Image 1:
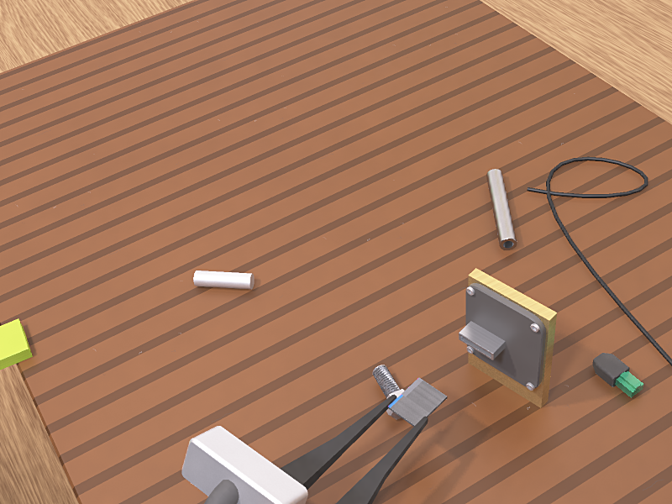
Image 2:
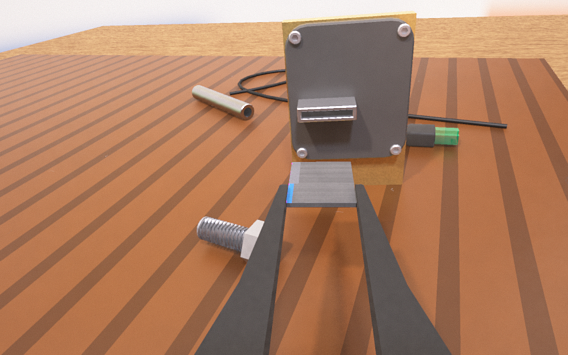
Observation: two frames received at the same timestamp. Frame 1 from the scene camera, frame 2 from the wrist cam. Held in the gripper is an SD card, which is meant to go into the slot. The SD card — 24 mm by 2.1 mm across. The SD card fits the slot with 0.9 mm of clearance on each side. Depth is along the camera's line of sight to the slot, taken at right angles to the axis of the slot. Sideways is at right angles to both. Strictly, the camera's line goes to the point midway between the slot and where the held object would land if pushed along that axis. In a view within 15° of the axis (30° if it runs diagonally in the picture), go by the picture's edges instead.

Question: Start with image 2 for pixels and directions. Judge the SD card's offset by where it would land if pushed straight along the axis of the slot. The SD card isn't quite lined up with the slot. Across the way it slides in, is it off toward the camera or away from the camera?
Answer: away

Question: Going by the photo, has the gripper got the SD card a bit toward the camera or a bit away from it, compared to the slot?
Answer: A bit away from the camera, 5 mm.

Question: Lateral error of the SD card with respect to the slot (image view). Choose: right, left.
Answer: Left

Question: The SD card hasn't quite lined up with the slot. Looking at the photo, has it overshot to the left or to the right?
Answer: It has overshot to the left.

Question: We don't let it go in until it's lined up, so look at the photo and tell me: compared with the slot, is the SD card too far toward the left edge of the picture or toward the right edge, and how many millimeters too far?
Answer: Toward the left edge, 3 mm

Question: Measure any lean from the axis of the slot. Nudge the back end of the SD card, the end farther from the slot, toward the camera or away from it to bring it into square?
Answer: Away from it
